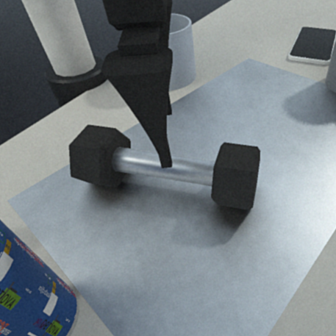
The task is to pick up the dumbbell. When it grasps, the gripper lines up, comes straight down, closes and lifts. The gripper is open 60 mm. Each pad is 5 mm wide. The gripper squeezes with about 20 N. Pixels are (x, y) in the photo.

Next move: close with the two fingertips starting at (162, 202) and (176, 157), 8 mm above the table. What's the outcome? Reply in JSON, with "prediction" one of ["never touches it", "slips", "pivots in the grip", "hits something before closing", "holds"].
{"prediction": "holds"}
